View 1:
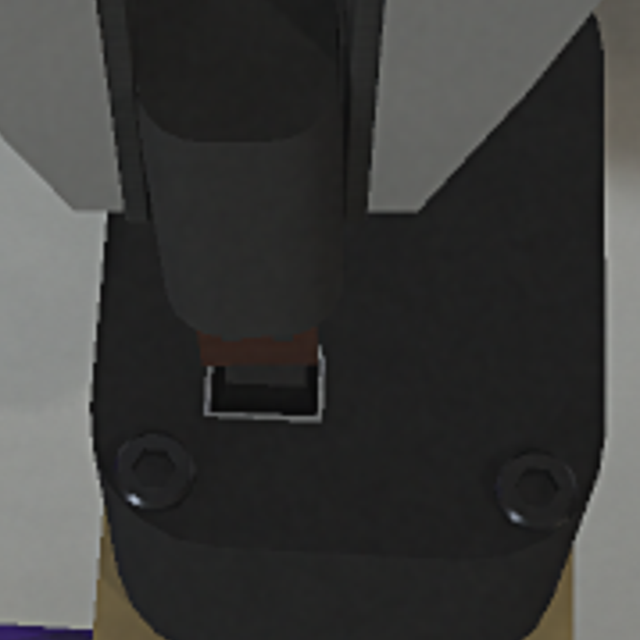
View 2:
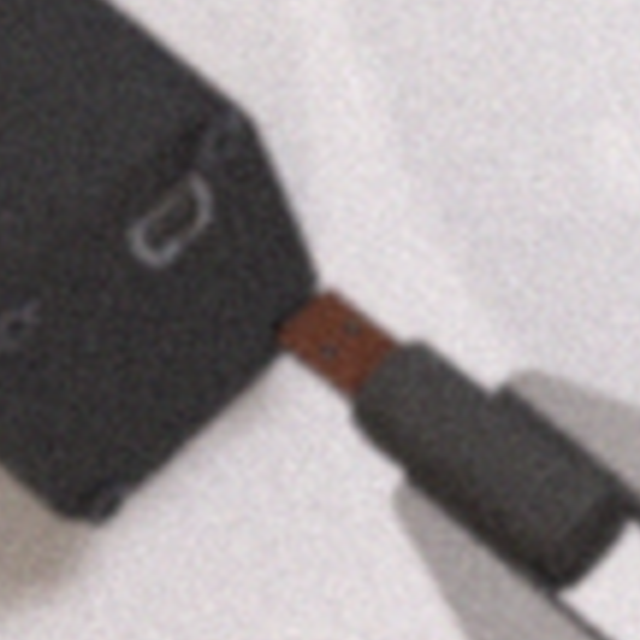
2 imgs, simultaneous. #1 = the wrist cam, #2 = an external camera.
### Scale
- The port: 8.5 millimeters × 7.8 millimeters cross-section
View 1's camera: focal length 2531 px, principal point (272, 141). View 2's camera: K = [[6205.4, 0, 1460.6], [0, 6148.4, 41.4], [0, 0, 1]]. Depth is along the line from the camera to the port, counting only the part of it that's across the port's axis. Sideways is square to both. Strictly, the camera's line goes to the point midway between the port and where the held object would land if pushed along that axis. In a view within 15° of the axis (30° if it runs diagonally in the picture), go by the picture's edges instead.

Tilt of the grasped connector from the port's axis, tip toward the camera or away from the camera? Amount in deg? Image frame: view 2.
0 degrees

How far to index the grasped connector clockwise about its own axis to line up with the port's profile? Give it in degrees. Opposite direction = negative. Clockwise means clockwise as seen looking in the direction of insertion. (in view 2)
+3

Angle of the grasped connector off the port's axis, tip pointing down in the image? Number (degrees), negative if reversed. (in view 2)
+1

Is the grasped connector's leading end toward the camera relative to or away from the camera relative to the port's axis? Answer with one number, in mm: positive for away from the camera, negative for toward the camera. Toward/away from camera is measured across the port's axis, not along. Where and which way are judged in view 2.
-4.6

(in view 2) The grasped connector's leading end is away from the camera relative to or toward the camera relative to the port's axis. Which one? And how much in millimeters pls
Toward, 4.6 mm

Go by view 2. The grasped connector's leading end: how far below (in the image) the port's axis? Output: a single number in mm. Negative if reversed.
-1.1

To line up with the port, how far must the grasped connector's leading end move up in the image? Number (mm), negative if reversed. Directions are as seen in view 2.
-1.1
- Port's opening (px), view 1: (265, 368)
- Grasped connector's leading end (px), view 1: (260, 317)
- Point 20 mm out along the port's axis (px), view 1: (265, 270)
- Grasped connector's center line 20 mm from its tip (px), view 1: (250, 199)
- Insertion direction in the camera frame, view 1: [0.00, 0.43, 0.90]
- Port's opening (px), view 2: (172, 223)
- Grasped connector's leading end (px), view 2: (310, 324)
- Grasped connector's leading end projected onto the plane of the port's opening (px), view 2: (163, 202)
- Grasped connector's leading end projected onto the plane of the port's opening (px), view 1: (261, 425)

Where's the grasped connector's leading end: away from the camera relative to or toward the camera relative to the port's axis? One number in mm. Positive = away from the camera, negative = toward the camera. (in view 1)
-4.8
